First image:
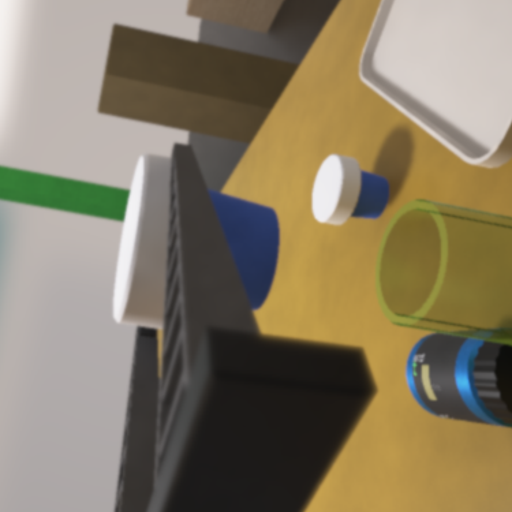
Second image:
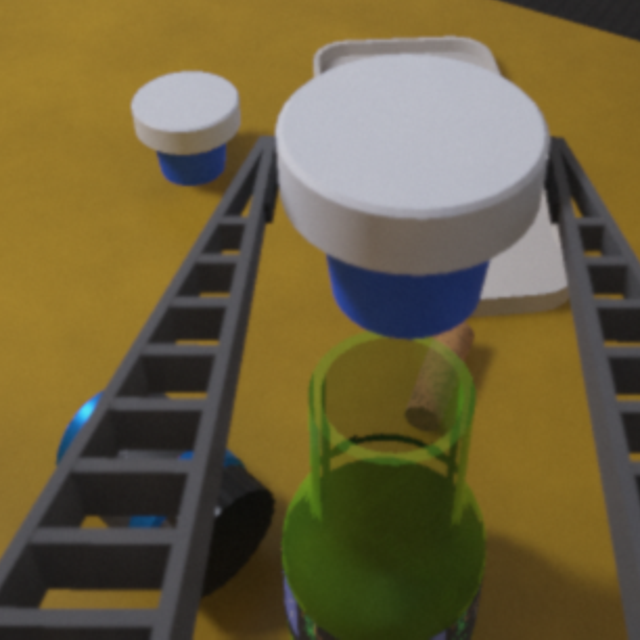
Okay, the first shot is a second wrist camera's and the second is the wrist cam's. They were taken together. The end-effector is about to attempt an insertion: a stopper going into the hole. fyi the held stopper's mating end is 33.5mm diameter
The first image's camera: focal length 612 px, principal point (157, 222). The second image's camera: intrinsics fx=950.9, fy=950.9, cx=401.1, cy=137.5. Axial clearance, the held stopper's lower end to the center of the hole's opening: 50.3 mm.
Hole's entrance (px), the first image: (407, 262)
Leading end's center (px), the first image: (261, 258)
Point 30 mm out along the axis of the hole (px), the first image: (317, 245)
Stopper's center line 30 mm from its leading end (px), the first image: (156, 241)
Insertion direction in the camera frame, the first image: [0.98, 0.18, 0.13]
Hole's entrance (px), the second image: (392, 392)
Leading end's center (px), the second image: (407, 282)
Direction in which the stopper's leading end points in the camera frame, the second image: [-0.02, 0.80, 0.60]
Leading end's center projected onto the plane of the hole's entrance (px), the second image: (397, 440)
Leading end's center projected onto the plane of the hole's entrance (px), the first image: (425, 287)
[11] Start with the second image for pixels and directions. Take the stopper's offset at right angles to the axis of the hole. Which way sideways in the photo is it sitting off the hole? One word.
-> right
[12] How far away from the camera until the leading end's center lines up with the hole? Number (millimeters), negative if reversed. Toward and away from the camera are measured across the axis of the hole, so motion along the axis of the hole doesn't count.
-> +13.4
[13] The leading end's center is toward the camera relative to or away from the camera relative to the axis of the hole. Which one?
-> Toward
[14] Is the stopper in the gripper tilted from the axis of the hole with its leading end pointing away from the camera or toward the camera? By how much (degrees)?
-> Away, 0.1°
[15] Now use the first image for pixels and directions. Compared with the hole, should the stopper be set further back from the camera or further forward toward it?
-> Further back
